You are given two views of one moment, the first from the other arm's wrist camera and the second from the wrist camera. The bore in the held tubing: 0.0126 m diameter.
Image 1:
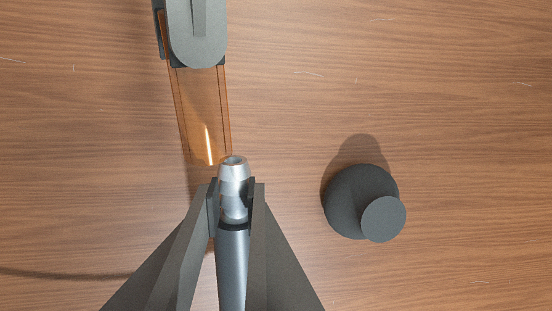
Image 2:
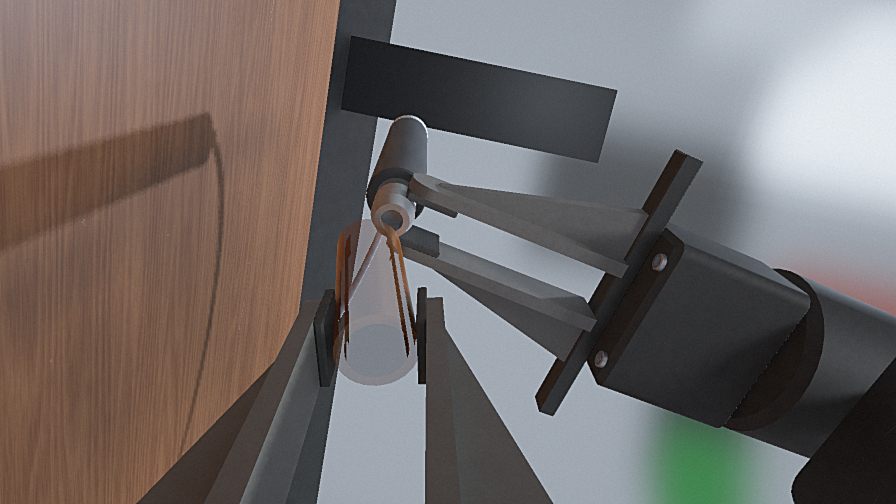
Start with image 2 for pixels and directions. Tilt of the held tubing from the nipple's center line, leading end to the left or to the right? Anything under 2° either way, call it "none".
left
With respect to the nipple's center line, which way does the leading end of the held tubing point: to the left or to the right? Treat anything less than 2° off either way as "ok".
left
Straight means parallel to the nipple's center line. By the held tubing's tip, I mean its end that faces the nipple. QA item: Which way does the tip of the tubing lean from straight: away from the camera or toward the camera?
The tip leans 2° toward the camera.
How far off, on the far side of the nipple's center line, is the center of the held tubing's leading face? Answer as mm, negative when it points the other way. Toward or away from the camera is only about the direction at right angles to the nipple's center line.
8.4
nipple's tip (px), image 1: x=233, y=160
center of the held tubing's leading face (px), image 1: x=208, y=153
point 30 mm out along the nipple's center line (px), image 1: x=228, y=72
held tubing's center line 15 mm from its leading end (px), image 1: x=203, y=114
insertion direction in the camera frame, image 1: [0.00, 0.92, 0.38]
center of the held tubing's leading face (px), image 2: x=369, y=247
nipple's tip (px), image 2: x=391, y=220
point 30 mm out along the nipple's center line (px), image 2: x=383, y=264
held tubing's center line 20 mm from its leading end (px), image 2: x=371, y=283
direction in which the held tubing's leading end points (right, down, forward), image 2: [-0.16, -0.44, 0.89]
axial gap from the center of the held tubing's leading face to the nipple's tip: 1.4 mm
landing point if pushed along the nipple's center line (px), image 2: x=369, y=245
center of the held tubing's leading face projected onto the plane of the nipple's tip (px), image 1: x=208, y=157
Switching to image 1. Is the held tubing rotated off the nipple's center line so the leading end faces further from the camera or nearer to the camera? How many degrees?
8° further
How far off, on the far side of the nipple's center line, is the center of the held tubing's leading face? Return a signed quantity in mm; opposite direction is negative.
4.3
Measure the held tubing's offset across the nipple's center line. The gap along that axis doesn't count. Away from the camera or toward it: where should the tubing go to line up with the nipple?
Toward it
